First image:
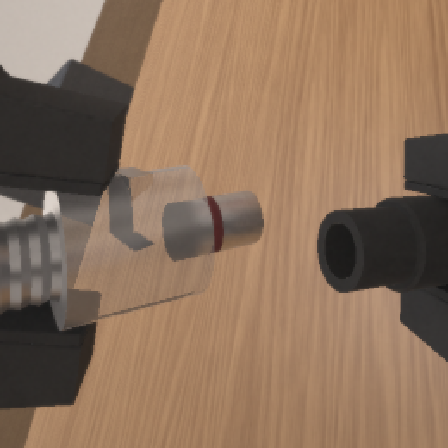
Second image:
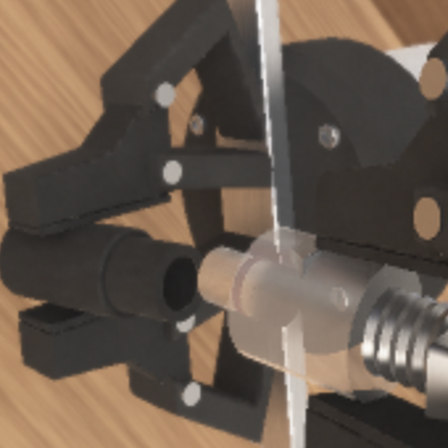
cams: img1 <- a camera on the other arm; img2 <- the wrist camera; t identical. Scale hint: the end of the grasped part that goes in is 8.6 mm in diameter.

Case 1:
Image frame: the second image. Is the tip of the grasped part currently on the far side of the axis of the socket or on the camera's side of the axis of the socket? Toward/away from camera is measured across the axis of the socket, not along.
Camera's side

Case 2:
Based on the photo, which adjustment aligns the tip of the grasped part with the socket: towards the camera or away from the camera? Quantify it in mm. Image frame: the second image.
Away, 8.1 mm

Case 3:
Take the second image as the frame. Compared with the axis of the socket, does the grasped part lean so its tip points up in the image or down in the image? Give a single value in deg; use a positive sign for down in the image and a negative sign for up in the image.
-7

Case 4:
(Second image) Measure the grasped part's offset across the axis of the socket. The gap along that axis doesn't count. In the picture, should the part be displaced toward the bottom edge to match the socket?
Yes

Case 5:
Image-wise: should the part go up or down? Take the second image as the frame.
Down
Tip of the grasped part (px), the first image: (251, 216)
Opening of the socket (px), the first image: (339, 250)
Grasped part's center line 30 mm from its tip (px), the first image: (54, 255)
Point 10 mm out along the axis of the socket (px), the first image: (288, 257)
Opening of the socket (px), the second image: (181, 283)
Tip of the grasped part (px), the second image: (215, 273)
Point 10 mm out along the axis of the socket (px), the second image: (227, 292)
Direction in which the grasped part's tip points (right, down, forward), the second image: [-0.75, -0.12, 0.65]
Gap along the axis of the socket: 13.3 mm
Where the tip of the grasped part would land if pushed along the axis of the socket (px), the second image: (152, 262)
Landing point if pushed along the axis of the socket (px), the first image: (318, 211)
